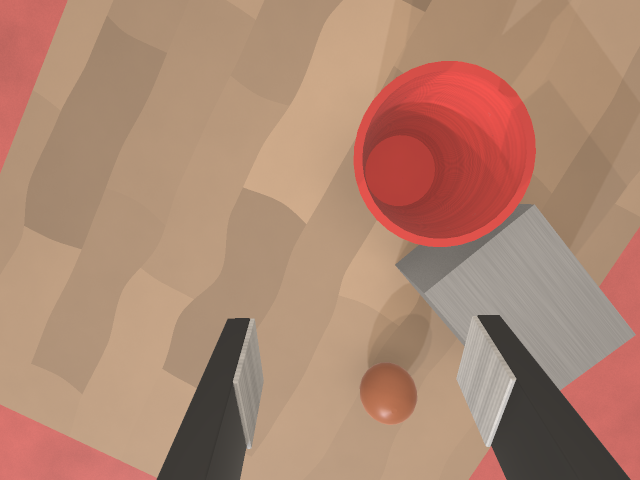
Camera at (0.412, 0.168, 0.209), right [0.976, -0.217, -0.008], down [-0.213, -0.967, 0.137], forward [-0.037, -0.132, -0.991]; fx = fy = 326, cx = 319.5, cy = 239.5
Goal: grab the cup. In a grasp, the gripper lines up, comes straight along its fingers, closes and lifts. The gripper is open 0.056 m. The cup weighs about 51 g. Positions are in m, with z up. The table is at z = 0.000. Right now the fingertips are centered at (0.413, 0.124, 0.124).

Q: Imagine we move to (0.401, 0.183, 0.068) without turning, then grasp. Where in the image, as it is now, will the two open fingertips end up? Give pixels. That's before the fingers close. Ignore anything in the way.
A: (224, 165) and (356, 163)

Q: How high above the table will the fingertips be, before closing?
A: 0.068 m

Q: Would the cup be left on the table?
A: Yes

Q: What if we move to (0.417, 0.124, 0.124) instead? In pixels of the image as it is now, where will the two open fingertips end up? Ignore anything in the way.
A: (272, 348) and (476, 346)

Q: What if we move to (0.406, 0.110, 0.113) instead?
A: (254, 381) and (432, 379)

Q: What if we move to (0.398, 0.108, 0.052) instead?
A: (265, 319) and (376, 318)

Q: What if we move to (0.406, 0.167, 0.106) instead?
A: (216, 202) and (395, 199)
